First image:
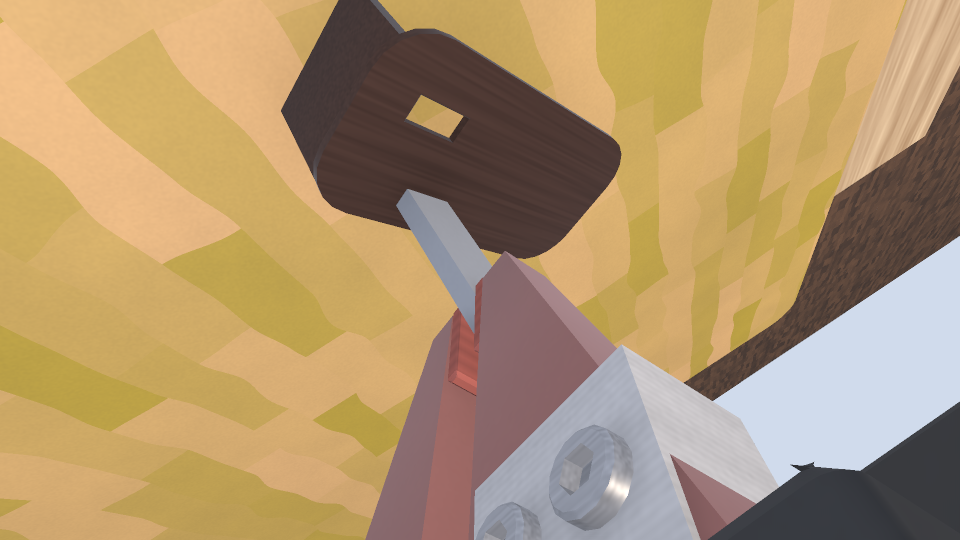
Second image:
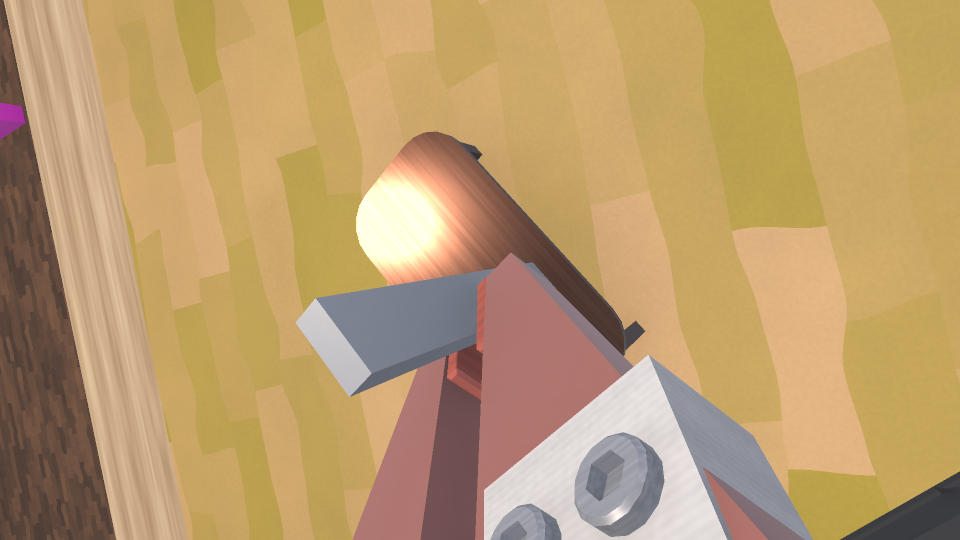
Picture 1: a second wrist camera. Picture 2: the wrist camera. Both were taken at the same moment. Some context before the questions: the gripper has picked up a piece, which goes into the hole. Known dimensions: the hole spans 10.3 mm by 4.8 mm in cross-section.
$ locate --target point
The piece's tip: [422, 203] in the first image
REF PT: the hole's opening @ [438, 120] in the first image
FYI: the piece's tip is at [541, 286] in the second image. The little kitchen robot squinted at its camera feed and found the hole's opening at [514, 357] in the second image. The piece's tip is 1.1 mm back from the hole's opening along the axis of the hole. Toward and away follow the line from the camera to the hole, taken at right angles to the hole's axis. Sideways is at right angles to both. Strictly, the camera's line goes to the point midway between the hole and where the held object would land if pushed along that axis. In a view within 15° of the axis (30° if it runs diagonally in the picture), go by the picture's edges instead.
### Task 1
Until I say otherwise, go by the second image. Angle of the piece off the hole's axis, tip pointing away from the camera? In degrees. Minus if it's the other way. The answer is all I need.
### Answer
0.0
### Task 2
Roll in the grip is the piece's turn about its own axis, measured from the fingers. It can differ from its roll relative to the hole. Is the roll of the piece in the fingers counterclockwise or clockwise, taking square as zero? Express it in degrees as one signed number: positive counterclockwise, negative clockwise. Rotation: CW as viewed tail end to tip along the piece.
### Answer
0.0
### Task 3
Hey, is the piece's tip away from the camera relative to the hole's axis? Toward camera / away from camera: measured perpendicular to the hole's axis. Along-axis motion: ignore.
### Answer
no
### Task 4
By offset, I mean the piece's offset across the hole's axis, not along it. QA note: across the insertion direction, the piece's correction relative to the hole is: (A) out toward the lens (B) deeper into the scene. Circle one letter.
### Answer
B
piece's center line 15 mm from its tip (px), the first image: [459, 261]
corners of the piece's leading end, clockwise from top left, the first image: [407, 188], [447, 201], [436, 217], [396, 205]
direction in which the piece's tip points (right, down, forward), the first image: [-0.46, -0.68, 0.58]
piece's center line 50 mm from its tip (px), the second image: [385, 331]
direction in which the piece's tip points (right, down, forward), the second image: [0.44, -0.07, 0.90]
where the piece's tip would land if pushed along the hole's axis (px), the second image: [544, 286]
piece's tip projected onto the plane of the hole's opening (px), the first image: [419, 199]
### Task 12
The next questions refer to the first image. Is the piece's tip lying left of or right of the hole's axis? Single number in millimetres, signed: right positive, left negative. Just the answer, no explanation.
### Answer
-10
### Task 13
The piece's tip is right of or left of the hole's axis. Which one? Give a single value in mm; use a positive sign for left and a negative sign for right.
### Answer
10
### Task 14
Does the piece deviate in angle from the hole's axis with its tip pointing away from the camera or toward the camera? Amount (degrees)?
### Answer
0.0°
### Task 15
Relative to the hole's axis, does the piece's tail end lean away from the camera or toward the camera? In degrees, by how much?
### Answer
0.0°
